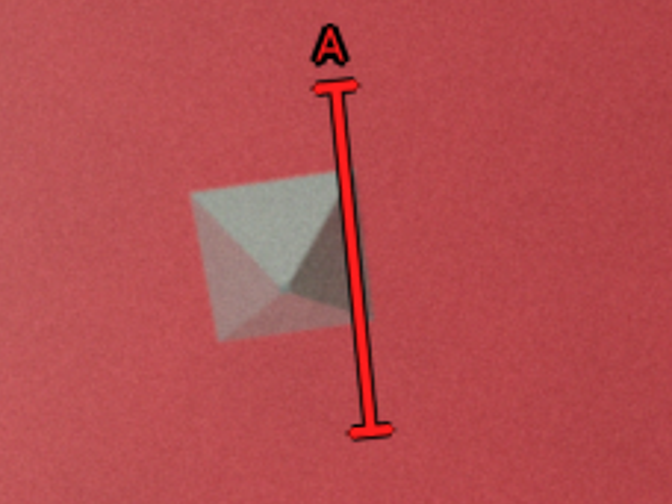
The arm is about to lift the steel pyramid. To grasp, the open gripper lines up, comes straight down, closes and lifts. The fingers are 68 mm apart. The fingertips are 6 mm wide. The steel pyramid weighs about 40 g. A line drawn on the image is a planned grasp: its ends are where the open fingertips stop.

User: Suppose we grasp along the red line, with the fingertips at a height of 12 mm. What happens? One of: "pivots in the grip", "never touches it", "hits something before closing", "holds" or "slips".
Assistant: never touches it
